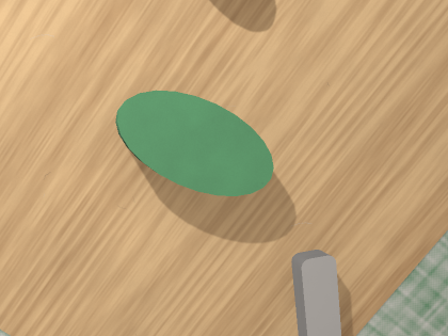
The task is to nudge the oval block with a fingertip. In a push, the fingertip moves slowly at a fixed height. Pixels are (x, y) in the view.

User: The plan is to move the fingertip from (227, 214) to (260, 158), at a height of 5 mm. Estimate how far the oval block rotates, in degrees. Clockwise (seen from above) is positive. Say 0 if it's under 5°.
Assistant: -27
